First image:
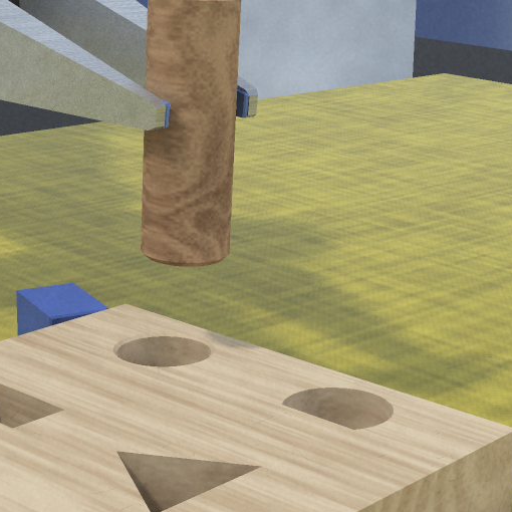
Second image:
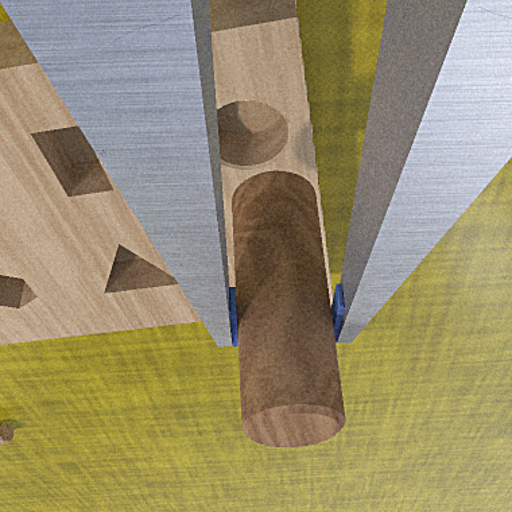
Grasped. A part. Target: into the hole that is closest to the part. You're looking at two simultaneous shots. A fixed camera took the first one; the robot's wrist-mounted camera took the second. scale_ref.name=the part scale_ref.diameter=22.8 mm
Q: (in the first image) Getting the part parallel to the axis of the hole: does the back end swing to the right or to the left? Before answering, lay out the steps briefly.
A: Leading end at (184, 255)
50 mm back along its center line: (192, 61)
If it were straight, that would be at (185, 60)
The difference has a component of 6.8 px to the right
At about 4.05 px/mm, that's 6.8 / 4.05 = 1.7 mm
Its back end leans asin(1.7 / 50) = 2° that way, so its leading end points to the left
=> left
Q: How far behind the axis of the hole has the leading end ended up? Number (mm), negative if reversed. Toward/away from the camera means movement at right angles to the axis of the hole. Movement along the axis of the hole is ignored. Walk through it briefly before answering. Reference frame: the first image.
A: The first image: leading end at (184, 255), hole at (164, 348)
The second image: leading end at (273, 196), hole at (246, 136)
Let g be the gap along the axis, d the offset away from the first image's camera, and s the offset to the right in the first image
s ≈ 5.3 mm
In the first image it looks 24.0 mm out along the axis: 0.94 g + 0.34 d = 24.0
In the second image it looks 15.9 mm out along the axis: 0.67 g - 0.6 d + 0.43 s = 15.9
Solving: g = 24.0 mm, d = 4.1 mm
=> 4.1
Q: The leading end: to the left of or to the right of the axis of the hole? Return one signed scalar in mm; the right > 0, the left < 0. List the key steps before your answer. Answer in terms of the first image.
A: Leading end at (184, 255), hole at (164, 348)
Gap along the axis ≈ 24.0 mm
Pushed straight in, it lands at (184, 343)
Its miss has a component of 20.6 px to the right
Scale that way ≈ 3.85 px/mm
Offset = 20.6 / 3.85 = 5.4 mm
=> 5.4
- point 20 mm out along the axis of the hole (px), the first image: (163, 275)
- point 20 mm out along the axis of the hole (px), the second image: (248, 187)
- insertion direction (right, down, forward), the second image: [-0.03, -0.85, 0.53]
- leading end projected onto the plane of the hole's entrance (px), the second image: (270, 135)
